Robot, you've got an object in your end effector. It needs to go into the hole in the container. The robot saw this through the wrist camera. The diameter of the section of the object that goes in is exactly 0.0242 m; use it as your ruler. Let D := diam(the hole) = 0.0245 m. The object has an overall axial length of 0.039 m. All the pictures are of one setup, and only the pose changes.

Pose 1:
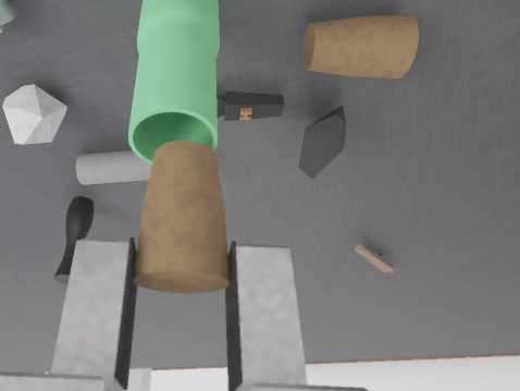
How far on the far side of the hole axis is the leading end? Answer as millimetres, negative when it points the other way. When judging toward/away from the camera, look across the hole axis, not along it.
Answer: 4
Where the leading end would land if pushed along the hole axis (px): (185, 151)
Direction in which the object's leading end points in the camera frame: [0.04, -0.90, 0.43]

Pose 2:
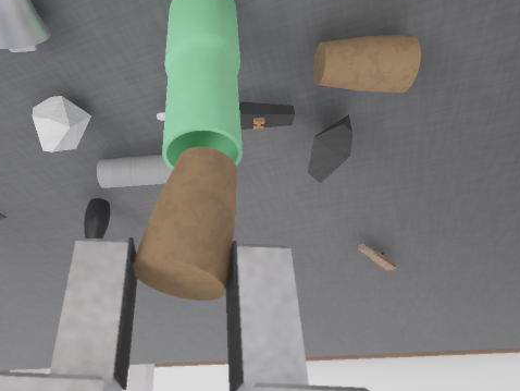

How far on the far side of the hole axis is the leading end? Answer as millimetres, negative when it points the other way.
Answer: -5
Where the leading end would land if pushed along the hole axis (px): (207, 144)
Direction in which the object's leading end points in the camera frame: [0.25, -0.81, 0.54]

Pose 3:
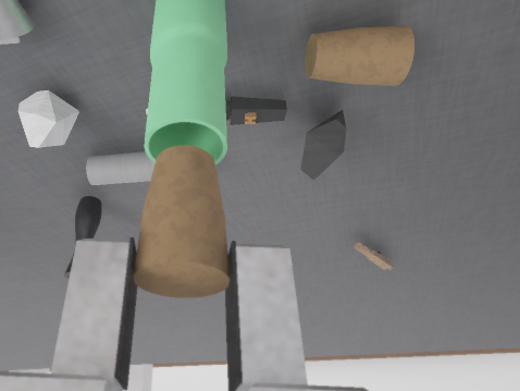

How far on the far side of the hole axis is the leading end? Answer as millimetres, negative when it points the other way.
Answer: 0
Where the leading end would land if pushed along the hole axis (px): (185, 148)
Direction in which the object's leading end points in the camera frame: [0.04, -0.83, 0.56]

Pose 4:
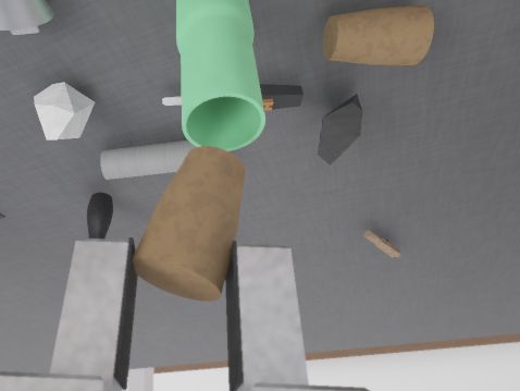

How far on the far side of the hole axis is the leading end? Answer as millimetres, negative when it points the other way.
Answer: 2
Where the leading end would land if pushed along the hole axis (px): (212, 130)
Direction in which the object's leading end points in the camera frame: [0.33, -0.81, 0.48]

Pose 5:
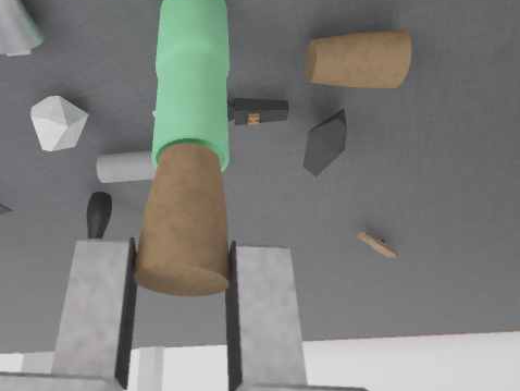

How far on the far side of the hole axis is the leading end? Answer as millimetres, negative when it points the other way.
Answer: -12
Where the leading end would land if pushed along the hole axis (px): (190, 138)
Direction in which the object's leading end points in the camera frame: [0.08, -0.86, 0.51]

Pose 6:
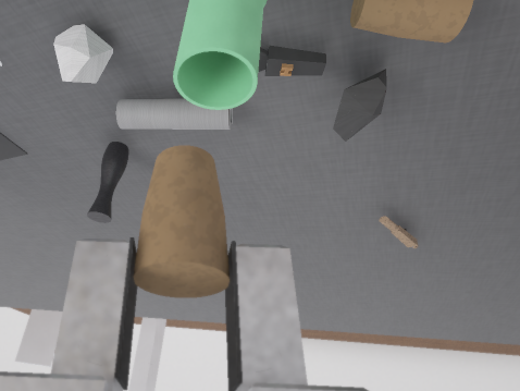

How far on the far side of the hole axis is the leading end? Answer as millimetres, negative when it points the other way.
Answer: 12
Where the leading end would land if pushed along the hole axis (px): (195, 103)
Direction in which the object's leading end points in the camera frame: [0.04, -0.83, 0.56]

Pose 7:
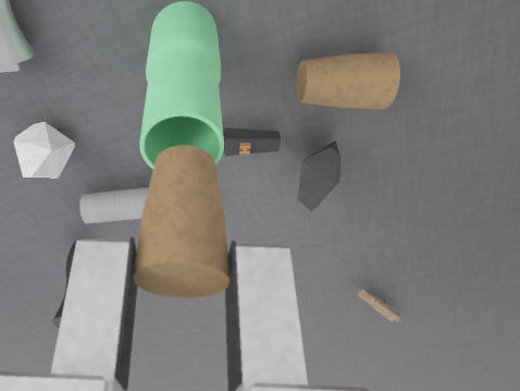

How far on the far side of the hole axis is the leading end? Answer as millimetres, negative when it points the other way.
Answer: 3
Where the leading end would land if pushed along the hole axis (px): (185, 154)
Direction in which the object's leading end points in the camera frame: [0.04, -0.83, 0.56]

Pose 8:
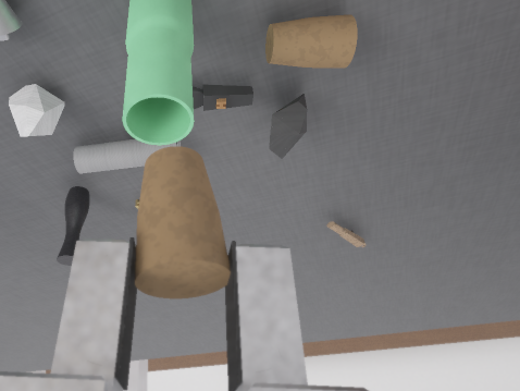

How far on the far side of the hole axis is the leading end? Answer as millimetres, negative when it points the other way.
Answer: -10
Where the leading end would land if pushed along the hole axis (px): (173, 102)
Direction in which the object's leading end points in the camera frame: [-0.06, -0.82, 0.57]
